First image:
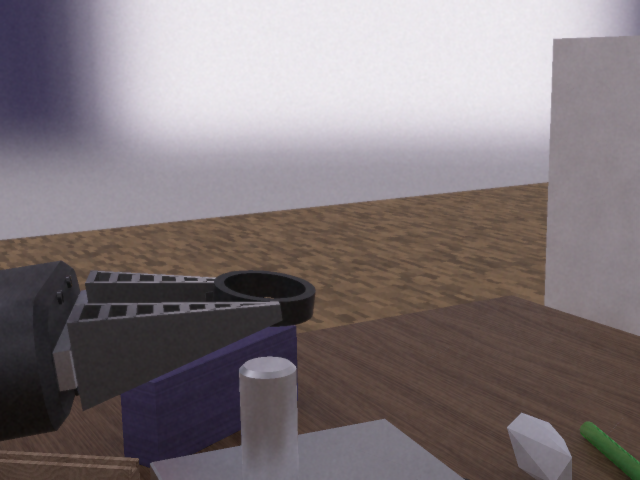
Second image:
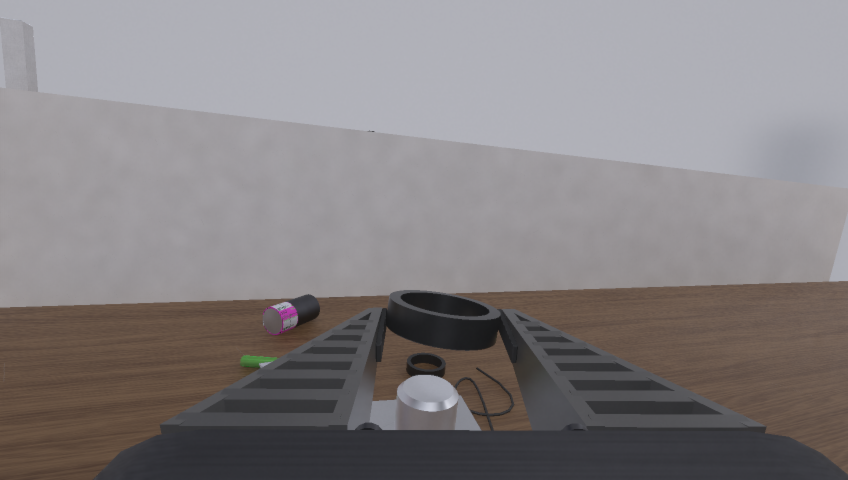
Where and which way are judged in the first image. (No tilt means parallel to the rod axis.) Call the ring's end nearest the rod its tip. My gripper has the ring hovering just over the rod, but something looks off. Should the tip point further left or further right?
Further right.

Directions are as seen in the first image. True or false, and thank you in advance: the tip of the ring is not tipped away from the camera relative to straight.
False

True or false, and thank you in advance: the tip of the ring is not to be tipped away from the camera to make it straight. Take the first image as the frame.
True

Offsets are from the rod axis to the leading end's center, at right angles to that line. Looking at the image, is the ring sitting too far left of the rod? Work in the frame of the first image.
Yes

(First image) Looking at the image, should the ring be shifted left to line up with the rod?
No

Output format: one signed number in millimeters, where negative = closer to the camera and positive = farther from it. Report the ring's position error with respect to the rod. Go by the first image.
-2.4

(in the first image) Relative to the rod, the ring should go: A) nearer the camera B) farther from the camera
B

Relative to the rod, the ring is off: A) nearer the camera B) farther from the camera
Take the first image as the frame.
A
